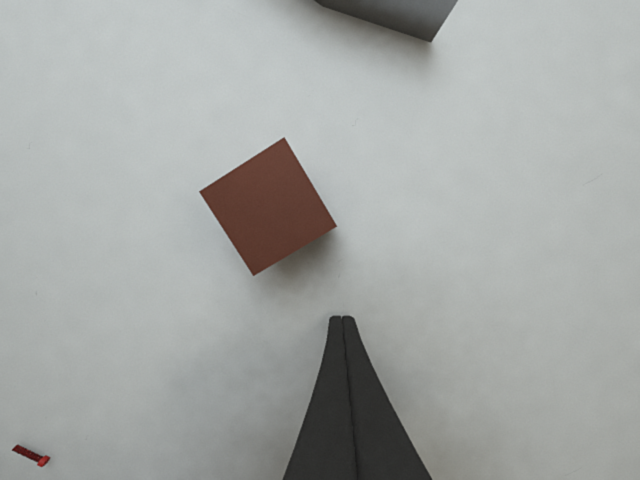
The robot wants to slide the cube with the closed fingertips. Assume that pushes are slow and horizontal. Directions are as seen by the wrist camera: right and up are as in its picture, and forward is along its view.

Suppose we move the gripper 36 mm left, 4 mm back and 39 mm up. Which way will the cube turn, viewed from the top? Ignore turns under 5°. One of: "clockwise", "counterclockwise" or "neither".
clockwise
